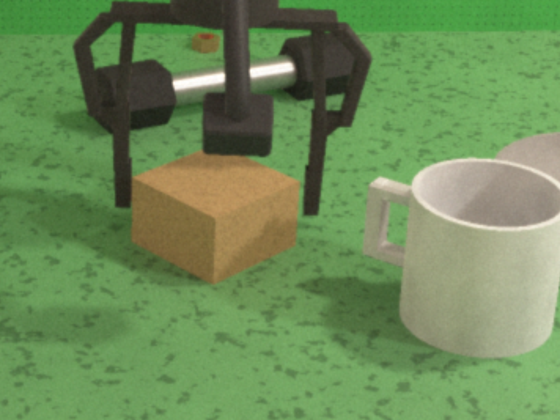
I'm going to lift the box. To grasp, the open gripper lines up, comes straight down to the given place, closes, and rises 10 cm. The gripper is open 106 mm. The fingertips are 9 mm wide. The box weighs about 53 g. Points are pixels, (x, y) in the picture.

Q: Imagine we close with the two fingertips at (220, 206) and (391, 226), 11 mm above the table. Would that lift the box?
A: No.
